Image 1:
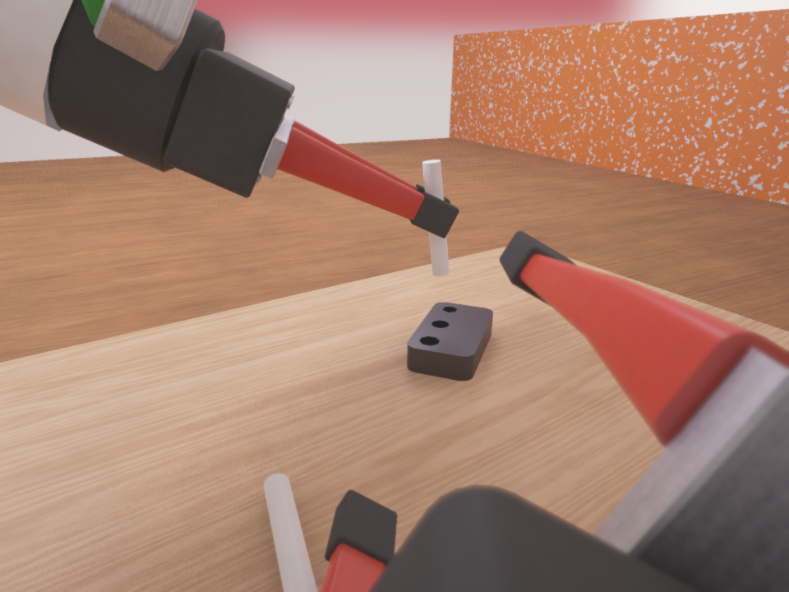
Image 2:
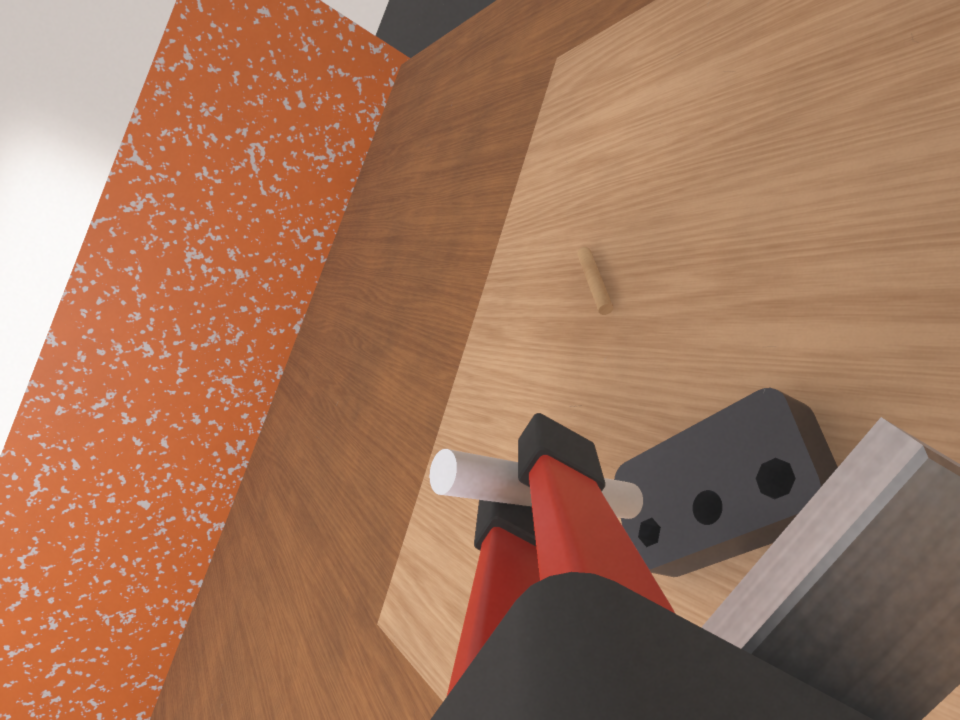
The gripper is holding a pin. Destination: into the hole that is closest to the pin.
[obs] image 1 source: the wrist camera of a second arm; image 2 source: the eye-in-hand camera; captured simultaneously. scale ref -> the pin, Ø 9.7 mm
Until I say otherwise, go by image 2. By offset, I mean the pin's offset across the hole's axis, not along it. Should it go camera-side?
Yes.
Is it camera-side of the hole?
No.
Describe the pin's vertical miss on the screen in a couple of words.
Too far down
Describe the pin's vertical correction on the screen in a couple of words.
Move it up
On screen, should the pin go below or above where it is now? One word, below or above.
above
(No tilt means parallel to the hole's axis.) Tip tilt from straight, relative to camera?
6° away from the camera.
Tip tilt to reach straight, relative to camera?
6° toward the camera.
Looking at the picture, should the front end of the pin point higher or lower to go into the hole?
lower
